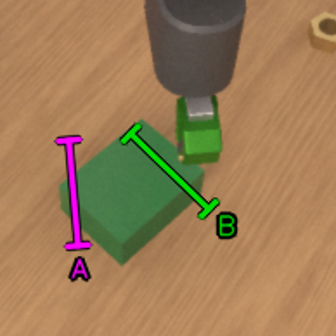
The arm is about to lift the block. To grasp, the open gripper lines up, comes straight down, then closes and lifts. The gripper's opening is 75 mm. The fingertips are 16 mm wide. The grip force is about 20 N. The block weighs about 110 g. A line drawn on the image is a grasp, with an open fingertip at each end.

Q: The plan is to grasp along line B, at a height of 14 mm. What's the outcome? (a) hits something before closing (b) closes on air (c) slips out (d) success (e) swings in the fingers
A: d
